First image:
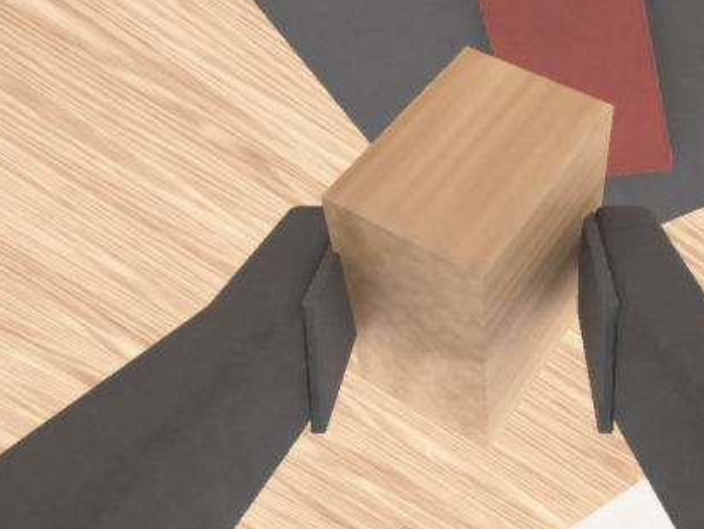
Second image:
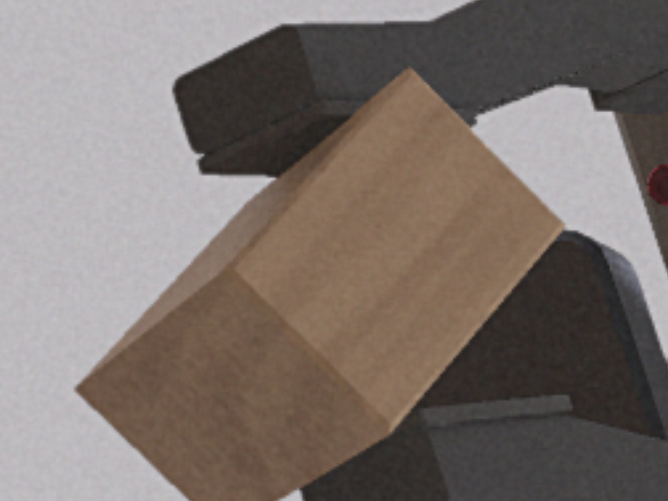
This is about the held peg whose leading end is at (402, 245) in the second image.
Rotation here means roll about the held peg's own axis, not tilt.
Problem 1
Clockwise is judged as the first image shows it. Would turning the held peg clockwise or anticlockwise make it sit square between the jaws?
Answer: Anticlockwise

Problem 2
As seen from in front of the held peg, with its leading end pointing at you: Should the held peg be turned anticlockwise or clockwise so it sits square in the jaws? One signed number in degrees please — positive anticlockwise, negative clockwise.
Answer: -31

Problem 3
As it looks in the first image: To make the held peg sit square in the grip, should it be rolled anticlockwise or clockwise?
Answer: Anticlockwise
